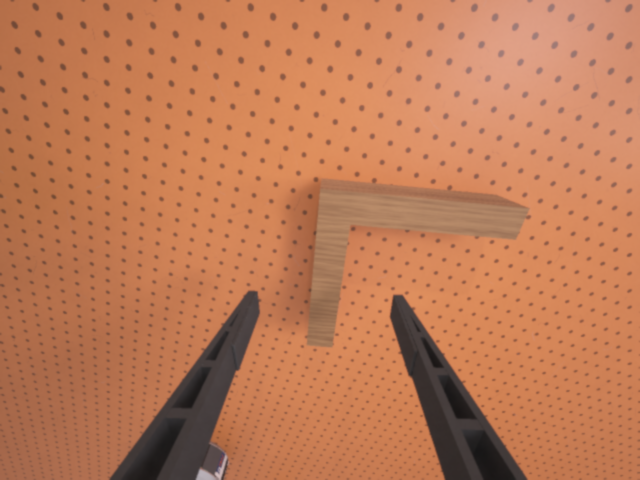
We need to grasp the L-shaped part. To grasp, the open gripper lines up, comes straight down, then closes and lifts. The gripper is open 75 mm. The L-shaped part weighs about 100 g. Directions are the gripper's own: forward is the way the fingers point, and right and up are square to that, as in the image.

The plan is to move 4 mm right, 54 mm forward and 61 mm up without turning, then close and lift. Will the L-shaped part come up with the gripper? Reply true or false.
false
